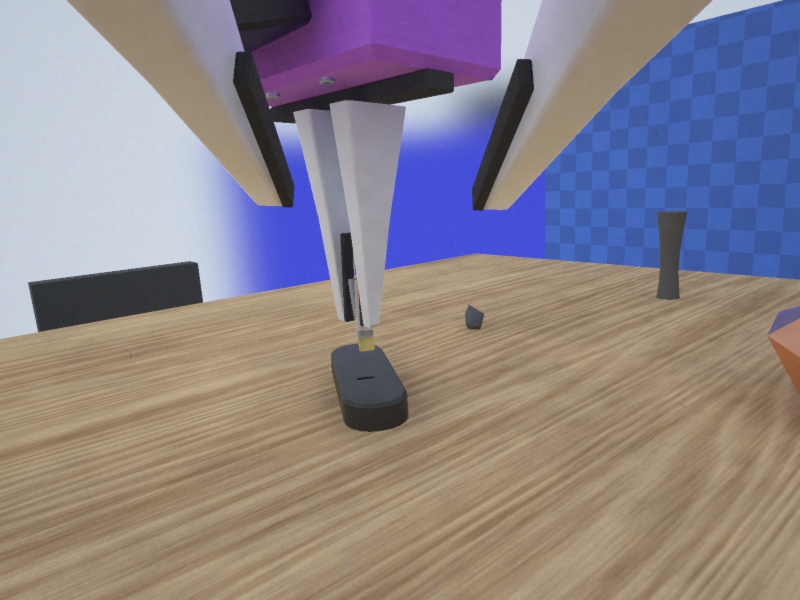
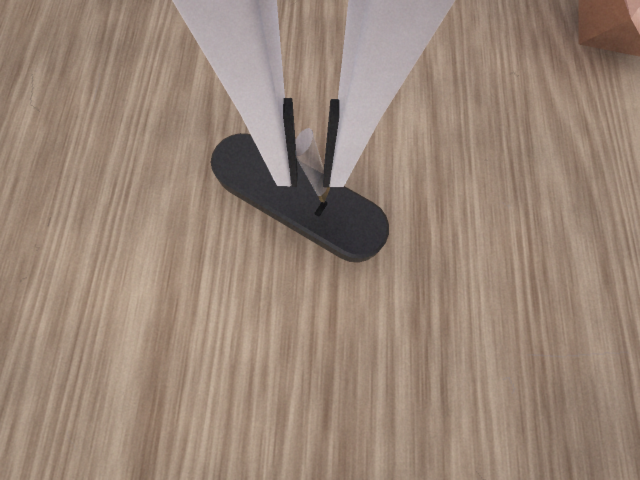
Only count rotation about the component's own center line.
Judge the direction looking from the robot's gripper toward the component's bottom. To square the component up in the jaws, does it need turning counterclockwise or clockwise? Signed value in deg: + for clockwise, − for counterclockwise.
-20
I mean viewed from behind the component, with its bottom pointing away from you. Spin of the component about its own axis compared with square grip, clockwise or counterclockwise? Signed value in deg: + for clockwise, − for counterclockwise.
+20
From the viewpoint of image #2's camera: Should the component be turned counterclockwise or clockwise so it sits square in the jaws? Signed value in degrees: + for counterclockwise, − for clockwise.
+20
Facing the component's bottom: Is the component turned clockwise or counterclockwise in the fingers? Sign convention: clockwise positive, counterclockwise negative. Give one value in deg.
-20
